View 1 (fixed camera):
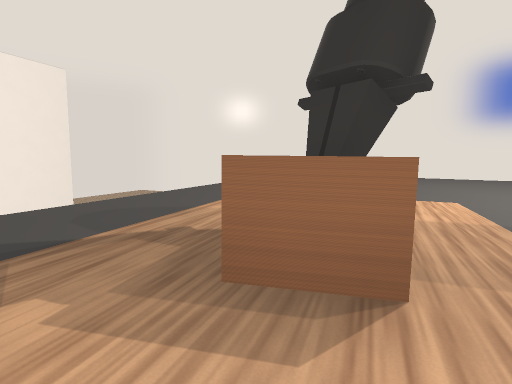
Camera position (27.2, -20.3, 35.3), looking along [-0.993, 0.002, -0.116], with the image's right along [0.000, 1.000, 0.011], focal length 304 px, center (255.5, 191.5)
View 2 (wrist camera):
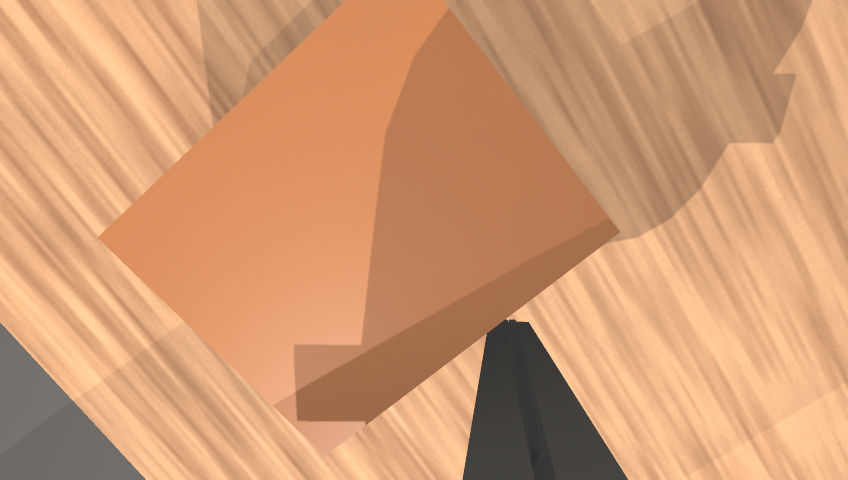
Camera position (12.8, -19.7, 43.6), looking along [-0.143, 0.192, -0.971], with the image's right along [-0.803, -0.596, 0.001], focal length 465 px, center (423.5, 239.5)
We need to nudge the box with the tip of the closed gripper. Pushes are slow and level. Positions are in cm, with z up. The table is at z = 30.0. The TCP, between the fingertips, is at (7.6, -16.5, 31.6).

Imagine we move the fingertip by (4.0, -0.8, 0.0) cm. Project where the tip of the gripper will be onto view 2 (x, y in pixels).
(407, 229)

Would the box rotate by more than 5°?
No
